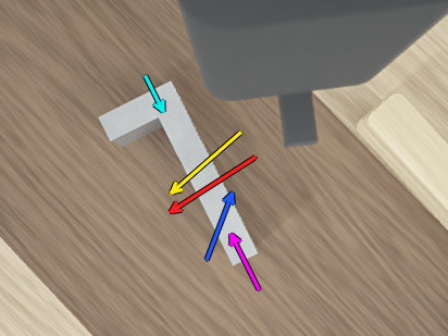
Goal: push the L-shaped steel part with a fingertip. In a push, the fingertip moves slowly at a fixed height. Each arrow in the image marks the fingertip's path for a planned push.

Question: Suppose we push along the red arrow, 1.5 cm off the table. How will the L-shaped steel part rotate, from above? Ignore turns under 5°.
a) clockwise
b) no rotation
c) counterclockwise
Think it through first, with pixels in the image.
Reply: The push goes from [254, 157] to [171, 211].
In the image, it goes mostly left.
The center of mass is at [188, 162].
The push's line passes below the center of mass.
Pushing left, below the center of mass, turns it clockwise.
Answer: a
